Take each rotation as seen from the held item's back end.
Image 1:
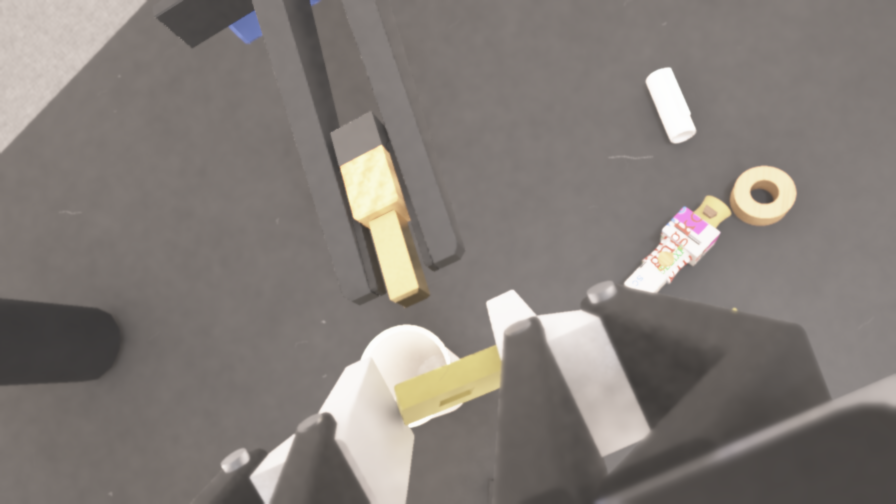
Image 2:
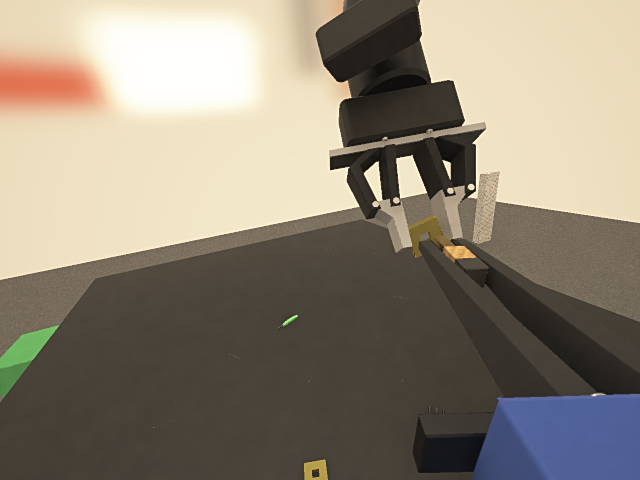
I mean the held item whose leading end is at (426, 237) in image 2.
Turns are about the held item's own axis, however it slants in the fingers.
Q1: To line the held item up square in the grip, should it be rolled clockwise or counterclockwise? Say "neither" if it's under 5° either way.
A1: Counterclockwise

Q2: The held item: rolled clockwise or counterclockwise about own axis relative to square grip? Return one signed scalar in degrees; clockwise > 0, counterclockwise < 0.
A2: 17
